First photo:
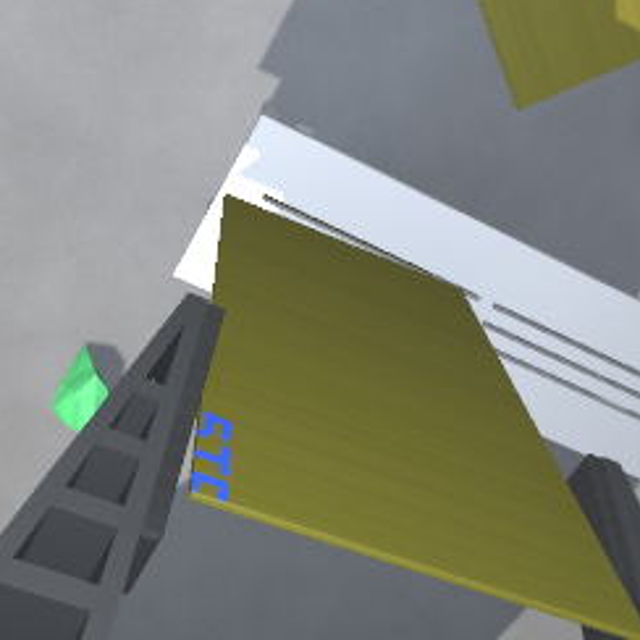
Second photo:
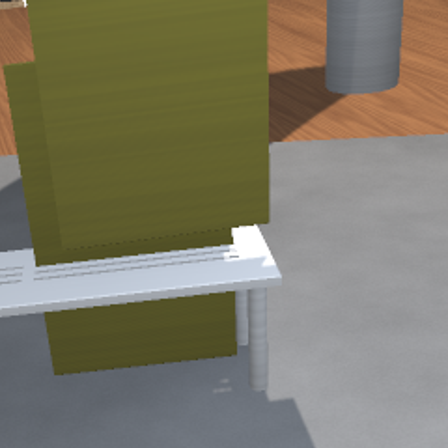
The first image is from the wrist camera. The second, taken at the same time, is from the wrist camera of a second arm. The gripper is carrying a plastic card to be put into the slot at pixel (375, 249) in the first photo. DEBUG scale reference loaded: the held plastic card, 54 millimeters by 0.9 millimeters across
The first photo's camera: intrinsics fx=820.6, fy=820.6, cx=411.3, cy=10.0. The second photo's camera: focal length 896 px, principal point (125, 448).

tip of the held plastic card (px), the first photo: (346, 244)
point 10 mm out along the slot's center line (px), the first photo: (382, 269)
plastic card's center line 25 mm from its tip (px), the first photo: (361, 300)
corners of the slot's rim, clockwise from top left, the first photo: (268, 195), (478, 294), (475, 300), (264, 201)
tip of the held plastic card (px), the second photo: (166, 236)
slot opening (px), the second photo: (136, 267)
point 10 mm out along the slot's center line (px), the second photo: (132, 231)
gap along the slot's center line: 8 mm
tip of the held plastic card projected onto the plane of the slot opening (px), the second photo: (168, 265)
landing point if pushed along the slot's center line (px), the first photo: (342, 229)

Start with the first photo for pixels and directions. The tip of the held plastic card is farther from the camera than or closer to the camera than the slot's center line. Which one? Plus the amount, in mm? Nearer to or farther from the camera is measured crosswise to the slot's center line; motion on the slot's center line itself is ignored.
7 mm closer

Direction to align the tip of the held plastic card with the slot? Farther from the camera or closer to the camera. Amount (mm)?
7 mm farther

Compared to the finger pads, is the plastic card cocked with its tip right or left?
left

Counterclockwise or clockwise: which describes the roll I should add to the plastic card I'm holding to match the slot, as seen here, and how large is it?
Clockwise, 2.8°.

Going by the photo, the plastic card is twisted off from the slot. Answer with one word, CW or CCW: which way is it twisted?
CCW
